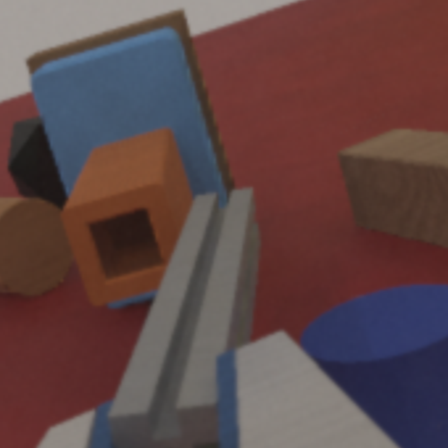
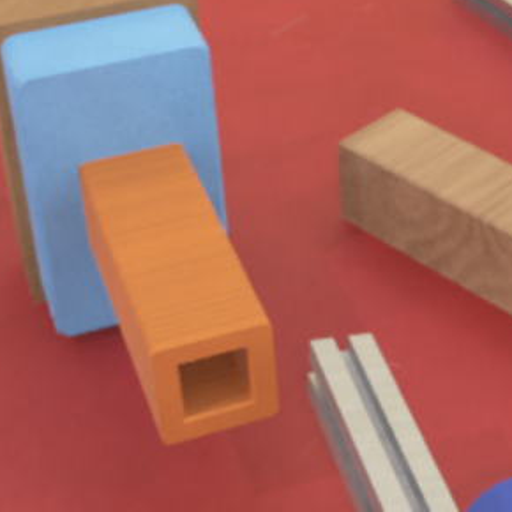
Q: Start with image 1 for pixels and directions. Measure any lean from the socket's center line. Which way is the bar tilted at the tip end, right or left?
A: Right

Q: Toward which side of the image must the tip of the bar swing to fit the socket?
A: Left

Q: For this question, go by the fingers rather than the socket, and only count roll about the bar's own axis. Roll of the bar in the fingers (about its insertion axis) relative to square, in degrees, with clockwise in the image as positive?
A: 15.4°

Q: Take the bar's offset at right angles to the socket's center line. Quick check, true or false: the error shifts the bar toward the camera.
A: True

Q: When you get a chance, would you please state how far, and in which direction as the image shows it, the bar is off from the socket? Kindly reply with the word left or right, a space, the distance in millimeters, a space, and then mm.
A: right 18 mm

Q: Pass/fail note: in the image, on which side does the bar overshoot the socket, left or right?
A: Right

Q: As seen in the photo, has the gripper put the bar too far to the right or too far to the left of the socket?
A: It has put it too far to the right.

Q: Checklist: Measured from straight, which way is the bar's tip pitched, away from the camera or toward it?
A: The tip is pitched 1.5° away from the camera.

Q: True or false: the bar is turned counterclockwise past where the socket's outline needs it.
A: False
